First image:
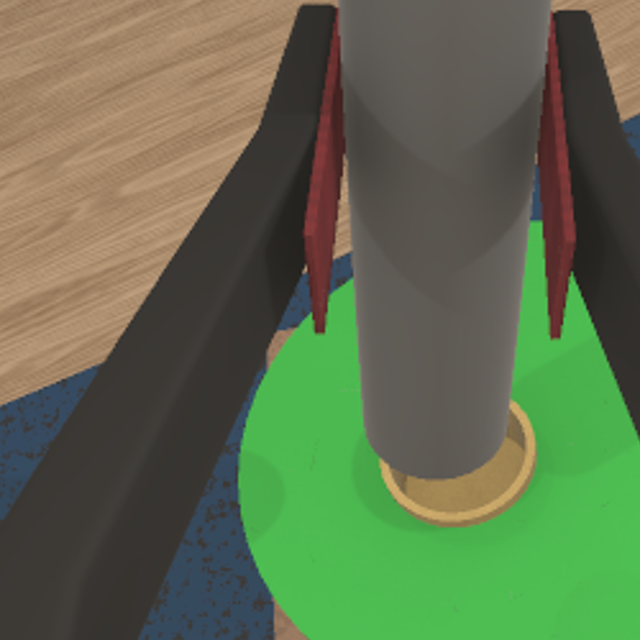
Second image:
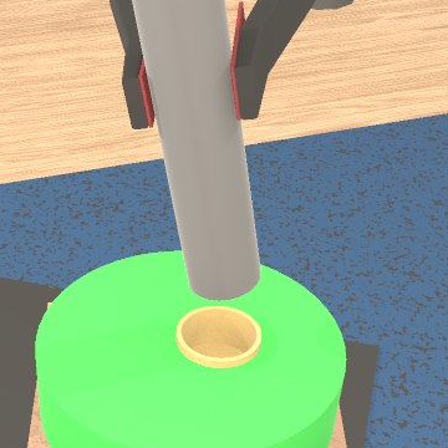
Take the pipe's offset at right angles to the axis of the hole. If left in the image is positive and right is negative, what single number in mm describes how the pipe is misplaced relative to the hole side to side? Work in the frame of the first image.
+1.6 mm
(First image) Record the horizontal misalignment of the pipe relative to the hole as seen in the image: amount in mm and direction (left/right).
1.6 mm left
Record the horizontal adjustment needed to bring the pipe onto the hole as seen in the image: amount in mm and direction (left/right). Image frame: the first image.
1.6 mm right
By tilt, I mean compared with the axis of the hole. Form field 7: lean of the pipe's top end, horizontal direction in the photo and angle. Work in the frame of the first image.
Right, 11°
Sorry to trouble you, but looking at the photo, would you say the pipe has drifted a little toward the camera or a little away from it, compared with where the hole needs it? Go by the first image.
toward
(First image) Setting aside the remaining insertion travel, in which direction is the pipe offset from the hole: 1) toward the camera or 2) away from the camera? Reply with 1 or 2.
1
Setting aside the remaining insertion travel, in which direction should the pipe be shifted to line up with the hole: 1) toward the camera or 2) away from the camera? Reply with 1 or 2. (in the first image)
2
